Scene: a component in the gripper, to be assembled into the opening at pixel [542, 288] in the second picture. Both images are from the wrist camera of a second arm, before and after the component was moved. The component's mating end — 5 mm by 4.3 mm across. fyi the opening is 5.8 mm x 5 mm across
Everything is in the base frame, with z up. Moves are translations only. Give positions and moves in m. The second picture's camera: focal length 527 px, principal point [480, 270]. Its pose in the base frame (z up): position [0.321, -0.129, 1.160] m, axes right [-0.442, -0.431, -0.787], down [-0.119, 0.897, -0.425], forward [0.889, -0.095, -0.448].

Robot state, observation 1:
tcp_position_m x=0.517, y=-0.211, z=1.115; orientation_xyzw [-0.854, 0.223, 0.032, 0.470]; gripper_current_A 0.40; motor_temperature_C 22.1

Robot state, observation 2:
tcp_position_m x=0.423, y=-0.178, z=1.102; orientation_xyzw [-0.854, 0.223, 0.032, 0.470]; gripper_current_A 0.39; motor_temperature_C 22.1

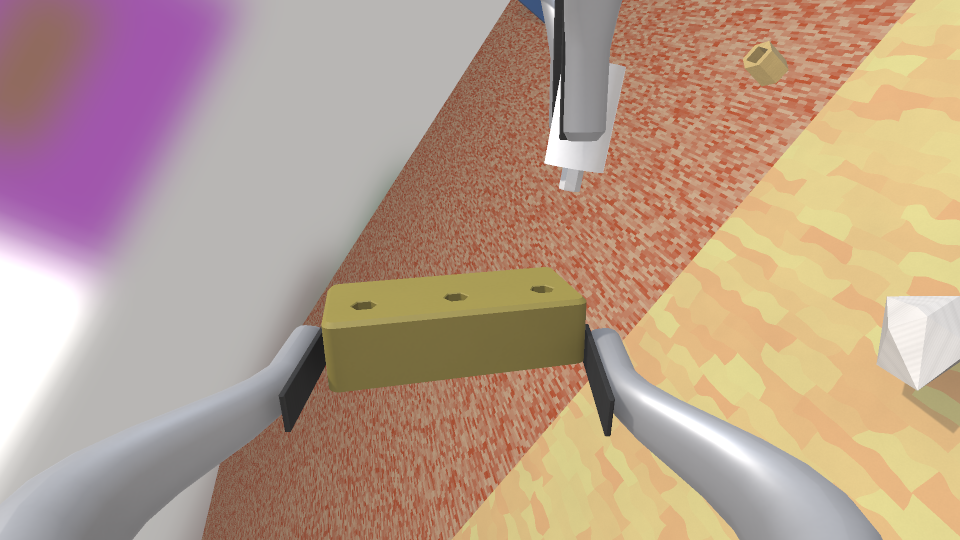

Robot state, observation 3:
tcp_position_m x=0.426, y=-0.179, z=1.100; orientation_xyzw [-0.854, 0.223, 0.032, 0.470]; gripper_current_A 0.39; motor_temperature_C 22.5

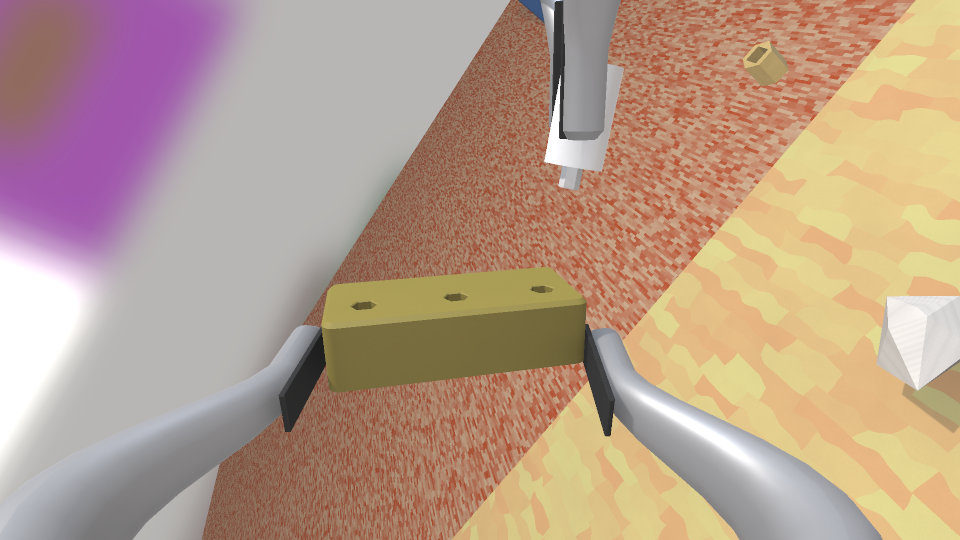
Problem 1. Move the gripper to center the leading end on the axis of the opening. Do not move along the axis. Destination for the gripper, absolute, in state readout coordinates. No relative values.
x=0.422, y=-0.173, z=1.108
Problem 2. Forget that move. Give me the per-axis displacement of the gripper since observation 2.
x=0.003, y=-0.001, z=-0.002
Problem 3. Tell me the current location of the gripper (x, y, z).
x=0.426, y=-0.179, z=1.100
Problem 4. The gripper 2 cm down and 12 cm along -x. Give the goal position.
x=0.306, y=-0.179, z=1.080
